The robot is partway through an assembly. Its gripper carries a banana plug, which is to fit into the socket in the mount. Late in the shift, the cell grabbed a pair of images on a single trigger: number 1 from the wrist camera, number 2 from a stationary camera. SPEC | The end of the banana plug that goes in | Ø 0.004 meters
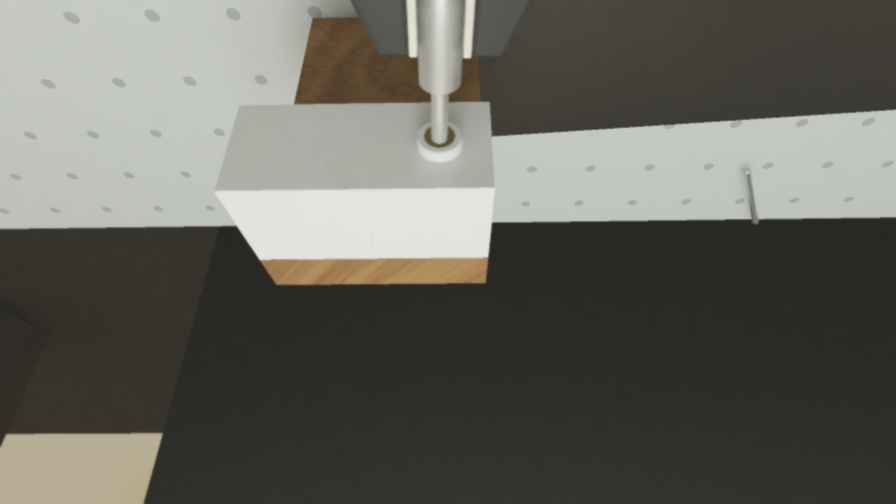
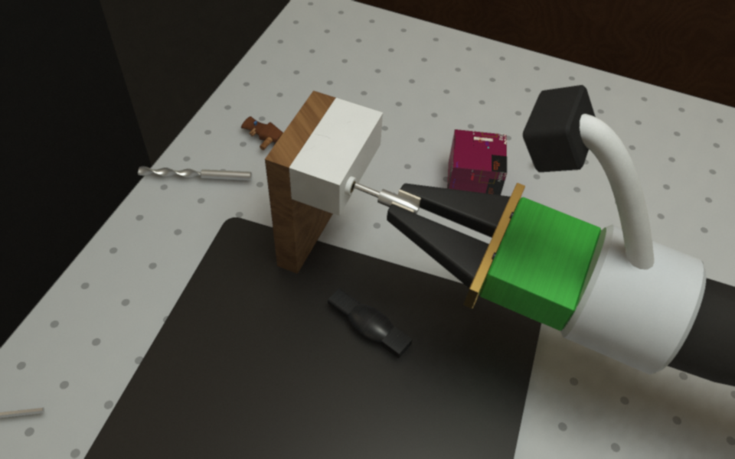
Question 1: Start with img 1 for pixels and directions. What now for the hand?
Tilt the banana plug's tail end 2° to the left and 3° nearer to the camera, pivoting on its tip. Move the banana plug 2.5 mm further from the camera. Then guide it straight in.
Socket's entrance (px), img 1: (439, 136)
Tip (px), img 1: (439, 139)
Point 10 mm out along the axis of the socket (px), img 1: (438, 106)
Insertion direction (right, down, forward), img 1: [0.02, 0.51, 0.86]
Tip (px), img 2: (354, 185)
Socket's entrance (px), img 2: (352, 186)
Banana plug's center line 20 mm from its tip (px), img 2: (383, 196)
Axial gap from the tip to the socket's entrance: 1.3 mm
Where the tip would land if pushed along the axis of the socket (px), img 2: (352, 184)
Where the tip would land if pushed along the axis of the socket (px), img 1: (439, 143)

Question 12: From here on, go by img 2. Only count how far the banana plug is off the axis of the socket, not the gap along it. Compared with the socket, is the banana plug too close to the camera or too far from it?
Too close
